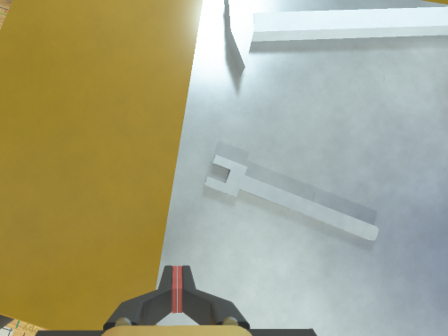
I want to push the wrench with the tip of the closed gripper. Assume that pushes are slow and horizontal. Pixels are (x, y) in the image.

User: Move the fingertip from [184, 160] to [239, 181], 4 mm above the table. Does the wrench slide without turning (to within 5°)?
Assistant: Yes
